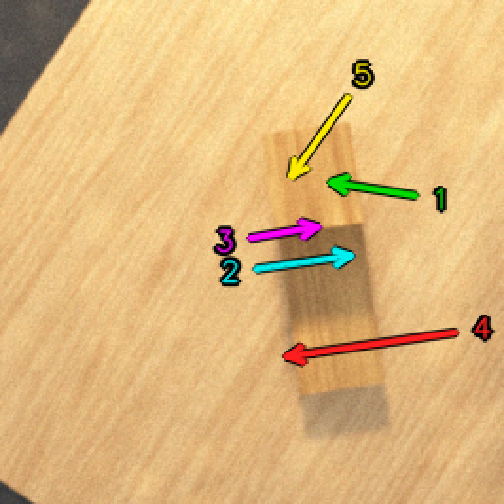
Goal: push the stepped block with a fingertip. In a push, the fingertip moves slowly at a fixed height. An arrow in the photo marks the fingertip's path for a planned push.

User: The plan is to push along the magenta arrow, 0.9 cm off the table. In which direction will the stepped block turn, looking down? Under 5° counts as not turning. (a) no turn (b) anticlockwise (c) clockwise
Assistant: a
